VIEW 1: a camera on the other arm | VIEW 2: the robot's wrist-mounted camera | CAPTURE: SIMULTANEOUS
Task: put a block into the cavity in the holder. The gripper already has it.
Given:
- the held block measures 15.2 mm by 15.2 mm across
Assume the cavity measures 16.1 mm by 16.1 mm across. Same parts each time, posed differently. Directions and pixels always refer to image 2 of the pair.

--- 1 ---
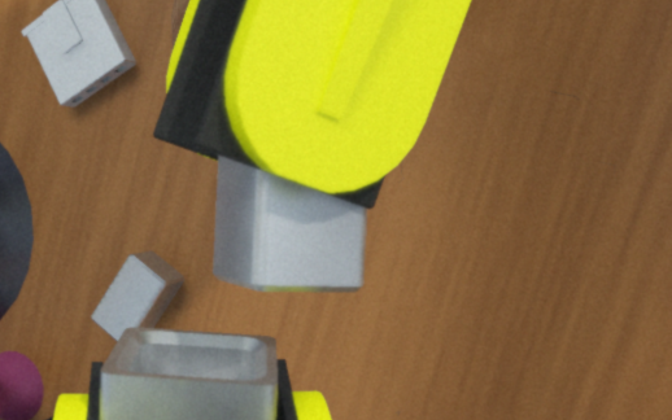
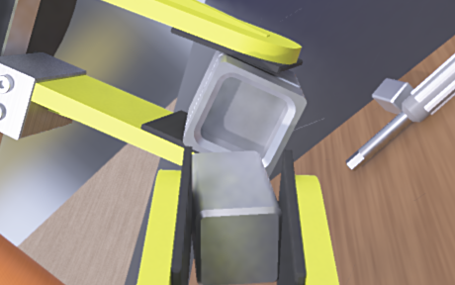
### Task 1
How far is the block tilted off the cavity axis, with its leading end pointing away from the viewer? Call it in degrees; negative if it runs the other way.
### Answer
-3

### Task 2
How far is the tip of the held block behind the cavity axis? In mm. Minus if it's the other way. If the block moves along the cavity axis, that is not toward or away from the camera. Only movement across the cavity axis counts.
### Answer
10.3

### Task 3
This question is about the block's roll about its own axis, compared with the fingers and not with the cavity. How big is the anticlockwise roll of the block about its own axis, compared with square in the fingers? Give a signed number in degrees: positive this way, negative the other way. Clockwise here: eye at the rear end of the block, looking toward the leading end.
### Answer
2
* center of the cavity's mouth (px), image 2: (244, 121)
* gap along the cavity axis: 9.8 mm

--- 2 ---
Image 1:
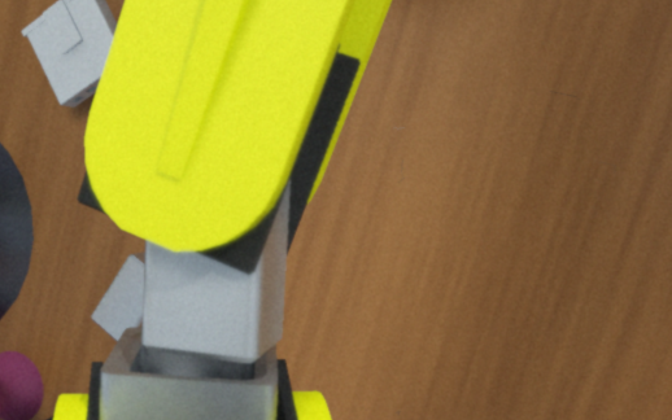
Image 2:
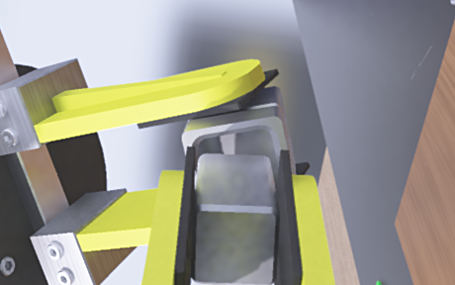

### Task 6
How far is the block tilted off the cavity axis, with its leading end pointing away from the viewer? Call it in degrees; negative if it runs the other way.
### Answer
2

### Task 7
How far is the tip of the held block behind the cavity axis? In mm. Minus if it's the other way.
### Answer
3.1

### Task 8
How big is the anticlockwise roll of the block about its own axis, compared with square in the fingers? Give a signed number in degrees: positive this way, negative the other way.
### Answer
0
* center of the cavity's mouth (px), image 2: (240, 171)
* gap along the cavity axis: 1.7 mm
